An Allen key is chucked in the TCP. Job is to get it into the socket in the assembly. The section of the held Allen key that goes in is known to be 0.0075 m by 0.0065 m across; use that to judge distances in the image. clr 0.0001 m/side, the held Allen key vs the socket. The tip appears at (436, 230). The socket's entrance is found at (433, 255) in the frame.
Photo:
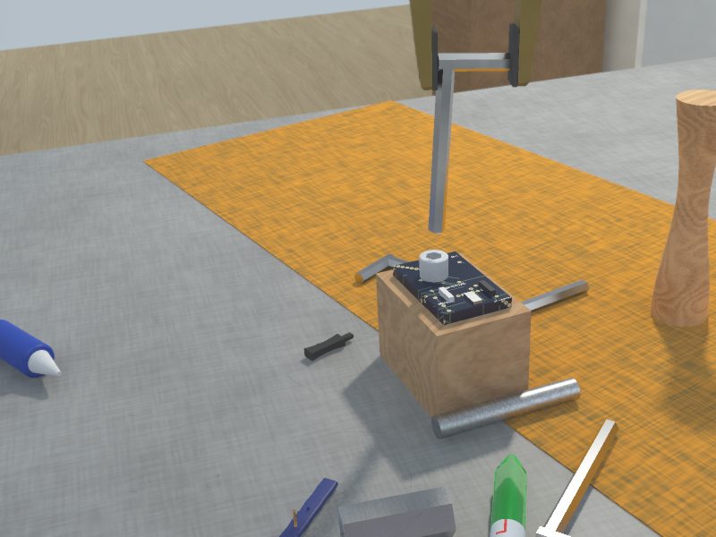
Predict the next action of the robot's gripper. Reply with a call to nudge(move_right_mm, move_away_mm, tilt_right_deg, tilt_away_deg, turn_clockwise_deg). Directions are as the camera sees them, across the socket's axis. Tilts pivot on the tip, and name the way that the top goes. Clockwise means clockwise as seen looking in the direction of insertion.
nudge(-1.3, -1.4, -4, -1, -16)
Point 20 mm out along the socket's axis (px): (433, 215)
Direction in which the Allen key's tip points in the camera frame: [-0.02, 0.90, 0.44]
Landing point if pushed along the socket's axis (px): (436, 254)
